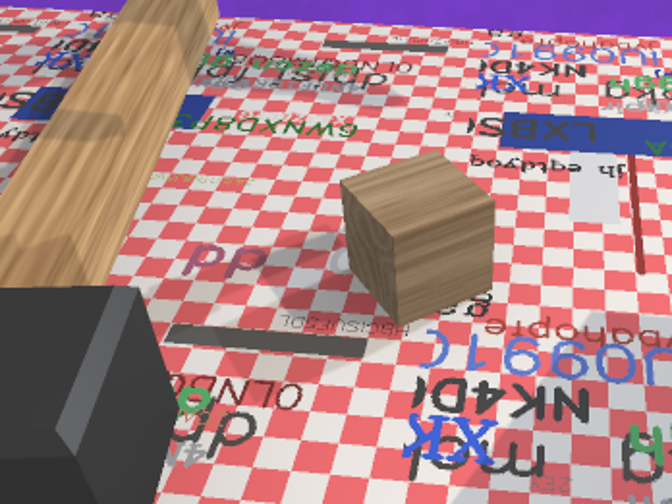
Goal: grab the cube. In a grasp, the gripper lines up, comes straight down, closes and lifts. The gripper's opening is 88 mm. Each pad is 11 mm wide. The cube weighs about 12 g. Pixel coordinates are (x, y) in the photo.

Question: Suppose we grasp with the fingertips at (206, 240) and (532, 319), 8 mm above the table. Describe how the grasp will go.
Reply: It slips out as the fingers close.
